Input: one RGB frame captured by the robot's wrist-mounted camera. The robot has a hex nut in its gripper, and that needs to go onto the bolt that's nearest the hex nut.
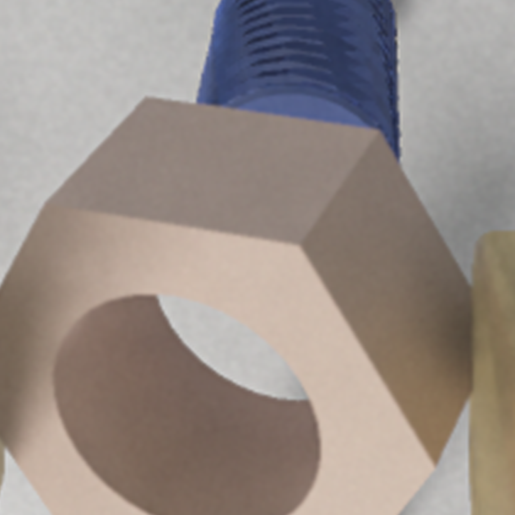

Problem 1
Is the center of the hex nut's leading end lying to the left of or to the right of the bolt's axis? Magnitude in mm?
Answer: left, 0.5 mm
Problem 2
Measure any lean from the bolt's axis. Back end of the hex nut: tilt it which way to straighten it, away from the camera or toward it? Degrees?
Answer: Toward the camera, 7°
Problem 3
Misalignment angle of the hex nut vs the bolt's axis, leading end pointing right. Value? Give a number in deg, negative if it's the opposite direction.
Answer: +18
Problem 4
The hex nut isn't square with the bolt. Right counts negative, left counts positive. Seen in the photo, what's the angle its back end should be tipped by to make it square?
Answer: -18°
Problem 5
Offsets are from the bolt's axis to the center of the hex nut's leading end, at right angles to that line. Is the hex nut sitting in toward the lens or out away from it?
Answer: in
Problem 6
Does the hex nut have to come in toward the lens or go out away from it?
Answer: out
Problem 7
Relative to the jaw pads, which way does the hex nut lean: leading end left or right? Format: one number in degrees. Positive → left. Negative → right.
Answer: -19
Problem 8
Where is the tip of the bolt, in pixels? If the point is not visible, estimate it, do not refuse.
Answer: (291, 187)
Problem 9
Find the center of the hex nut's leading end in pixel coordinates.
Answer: (272, 291)
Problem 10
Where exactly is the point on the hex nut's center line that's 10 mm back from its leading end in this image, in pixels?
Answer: (186, 415)
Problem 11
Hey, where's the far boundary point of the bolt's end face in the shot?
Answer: (283, 280)
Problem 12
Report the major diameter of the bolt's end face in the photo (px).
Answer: 214 px
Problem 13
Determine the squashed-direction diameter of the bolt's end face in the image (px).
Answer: 192 px
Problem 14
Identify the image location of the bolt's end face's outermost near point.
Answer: (300, 88)
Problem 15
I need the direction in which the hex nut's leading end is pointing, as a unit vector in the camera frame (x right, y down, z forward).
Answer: [0.32, -0.46, 0.83]
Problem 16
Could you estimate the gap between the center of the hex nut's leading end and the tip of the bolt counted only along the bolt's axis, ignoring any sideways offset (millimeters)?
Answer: 13.4 mm
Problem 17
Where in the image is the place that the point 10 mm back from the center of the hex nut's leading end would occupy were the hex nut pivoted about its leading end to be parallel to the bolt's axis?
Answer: (260, 406)
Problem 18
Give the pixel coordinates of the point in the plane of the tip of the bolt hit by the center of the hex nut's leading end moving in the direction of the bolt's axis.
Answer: (283, 169)
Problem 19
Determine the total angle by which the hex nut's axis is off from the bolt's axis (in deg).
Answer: 19°
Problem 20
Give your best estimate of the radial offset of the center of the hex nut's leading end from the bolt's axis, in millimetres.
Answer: 1.1 mm
